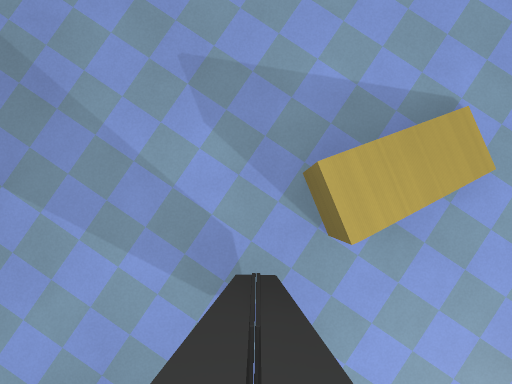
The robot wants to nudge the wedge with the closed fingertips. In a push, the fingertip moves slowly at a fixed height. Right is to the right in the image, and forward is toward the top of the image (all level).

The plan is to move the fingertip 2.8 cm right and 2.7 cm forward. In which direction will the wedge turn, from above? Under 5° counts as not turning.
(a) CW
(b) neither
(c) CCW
b
